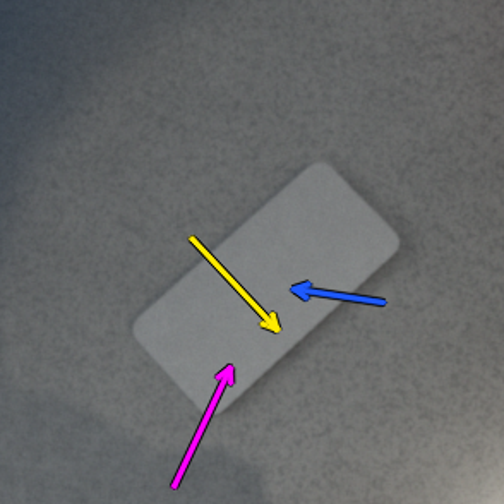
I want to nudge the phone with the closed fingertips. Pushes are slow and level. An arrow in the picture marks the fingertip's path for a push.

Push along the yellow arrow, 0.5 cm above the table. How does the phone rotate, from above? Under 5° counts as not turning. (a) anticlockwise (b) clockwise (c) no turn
a
